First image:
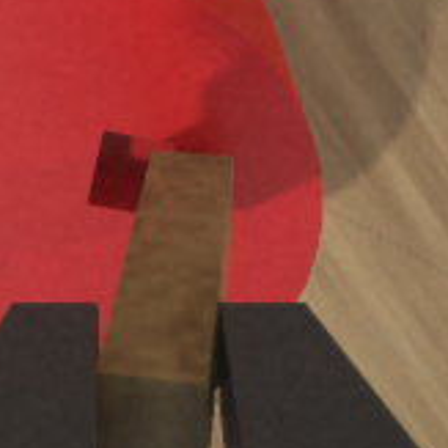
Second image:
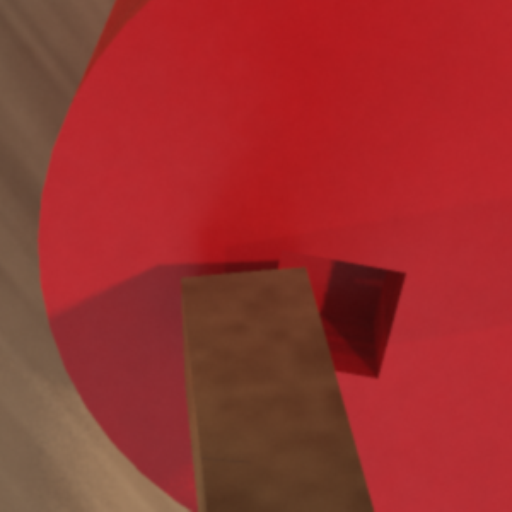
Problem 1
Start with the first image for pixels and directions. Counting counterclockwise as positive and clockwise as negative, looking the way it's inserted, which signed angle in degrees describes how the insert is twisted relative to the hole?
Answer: 12°
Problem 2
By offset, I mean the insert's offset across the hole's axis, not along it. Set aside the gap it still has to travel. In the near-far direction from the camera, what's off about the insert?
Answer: It's too far from the camera.
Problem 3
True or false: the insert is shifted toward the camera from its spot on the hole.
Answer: False
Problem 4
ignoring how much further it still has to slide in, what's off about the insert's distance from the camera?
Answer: it's too far
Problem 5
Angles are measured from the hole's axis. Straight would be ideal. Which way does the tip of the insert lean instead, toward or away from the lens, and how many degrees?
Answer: Away from the lens, 2°
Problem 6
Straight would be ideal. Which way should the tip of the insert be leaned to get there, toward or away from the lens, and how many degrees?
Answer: Toward the lens, 2°
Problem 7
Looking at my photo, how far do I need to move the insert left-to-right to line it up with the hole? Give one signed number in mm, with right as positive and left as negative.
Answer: -5.1 mm
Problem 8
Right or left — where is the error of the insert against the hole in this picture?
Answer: Right
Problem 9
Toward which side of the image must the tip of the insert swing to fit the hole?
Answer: Left
